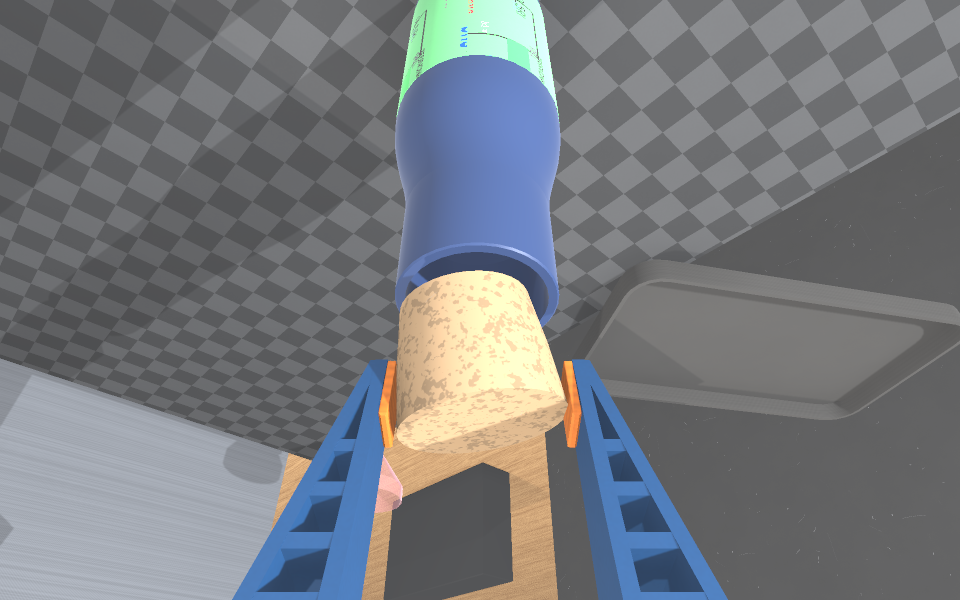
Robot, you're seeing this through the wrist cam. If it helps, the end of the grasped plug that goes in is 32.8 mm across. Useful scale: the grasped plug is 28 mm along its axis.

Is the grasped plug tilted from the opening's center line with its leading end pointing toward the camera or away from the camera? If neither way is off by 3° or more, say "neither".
Toward
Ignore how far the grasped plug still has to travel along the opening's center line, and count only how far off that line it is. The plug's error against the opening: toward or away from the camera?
Toward
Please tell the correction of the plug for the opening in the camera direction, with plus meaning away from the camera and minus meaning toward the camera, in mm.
+2 mm
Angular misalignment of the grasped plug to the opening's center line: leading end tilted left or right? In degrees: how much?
Left, 9°
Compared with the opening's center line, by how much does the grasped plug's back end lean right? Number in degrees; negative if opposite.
9
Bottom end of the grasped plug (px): [464, 308]
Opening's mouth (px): [477, 302]
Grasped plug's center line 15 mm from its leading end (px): [474, 368]
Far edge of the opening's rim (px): [475, 343]
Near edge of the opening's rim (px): [478, 252]
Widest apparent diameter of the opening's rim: 143 px
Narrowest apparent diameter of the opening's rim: 91 px
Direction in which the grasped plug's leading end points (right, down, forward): [-0.15, -0.84, 0.53]
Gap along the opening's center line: 4 mm
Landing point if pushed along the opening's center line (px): [465, 296]
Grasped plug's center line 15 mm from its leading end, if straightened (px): [463, 364]
